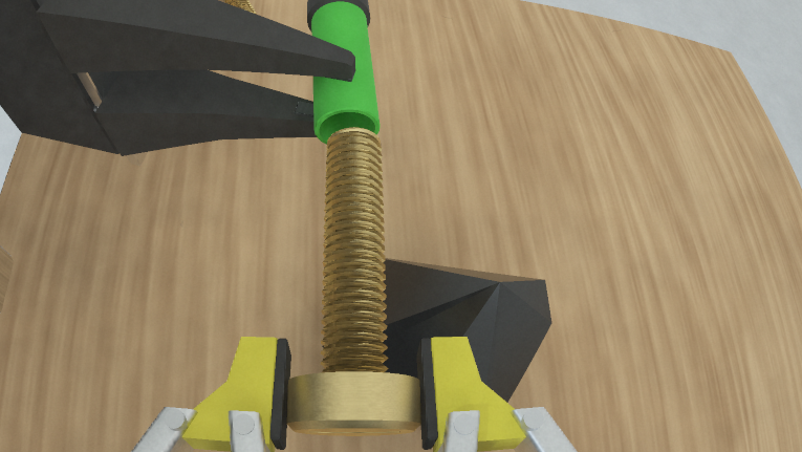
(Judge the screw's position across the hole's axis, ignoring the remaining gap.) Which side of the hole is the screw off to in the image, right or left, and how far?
Right, 1.6 mm
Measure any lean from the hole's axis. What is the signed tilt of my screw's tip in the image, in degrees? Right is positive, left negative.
4°
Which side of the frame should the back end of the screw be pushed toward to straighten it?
Right
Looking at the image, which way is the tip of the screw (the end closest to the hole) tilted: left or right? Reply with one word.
right
